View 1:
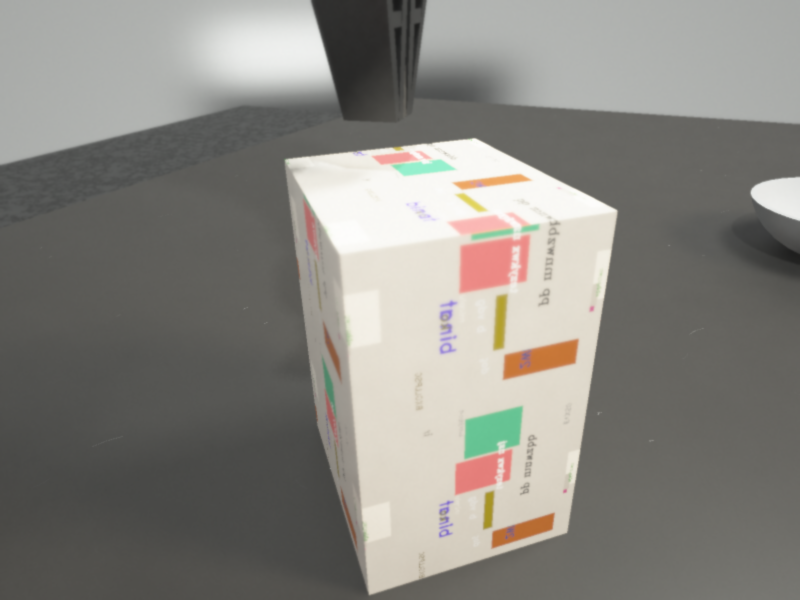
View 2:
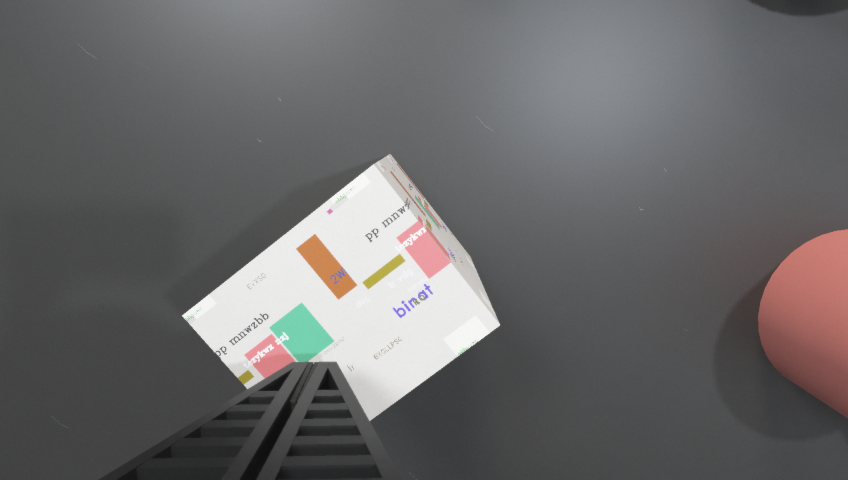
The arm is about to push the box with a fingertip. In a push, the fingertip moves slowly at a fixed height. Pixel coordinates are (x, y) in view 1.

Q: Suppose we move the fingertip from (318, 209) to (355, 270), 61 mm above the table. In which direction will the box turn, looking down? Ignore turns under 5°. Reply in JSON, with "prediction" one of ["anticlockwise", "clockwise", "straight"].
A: {"prediction": "anticlockwise"}
